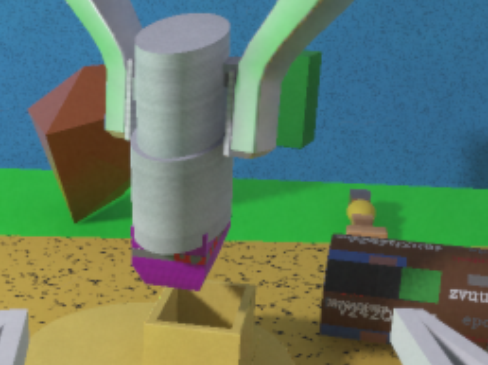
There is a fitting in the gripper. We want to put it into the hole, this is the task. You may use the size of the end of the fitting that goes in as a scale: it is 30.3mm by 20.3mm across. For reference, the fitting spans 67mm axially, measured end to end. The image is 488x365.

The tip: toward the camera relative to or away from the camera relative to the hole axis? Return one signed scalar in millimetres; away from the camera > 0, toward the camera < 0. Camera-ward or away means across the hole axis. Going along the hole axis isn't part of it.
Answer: -3

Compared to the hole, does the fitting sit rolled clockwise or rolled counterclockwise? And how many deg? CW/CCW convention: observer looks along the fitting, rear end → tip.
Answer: Clockwise, 4°

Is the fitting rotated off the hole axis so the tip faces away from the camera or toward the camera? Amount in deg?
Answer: Away, 7°

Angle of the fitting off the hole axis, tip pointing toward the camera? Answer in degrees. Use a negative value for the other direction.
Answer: -7

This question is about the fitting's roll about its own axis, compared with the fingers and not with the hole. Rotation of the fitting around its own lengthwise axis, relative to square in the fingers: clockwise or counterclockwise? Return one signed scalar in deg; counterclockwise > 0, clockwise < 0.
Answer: +19

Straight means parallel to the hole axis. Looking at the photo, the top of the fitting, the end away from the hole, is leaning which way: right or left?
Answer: left

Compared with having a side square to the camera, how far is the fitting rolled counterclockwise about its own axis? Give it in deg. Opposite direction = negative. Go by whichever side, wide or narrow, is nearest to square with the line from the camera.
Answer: -15
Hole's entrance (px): (203, 302)
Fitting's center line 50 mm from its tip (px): (183, 97)
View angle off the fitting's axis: 62°
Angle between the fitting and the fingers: 11°
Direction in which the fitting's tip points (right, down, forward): [0.03, 0.88, 0.48]
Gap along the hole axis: 12 mm
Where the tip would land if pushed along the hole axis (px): (181, 306)
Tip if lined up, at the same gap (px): (204, 265)
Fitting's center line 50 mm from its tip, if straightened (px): (189, 91)
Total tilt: 7°
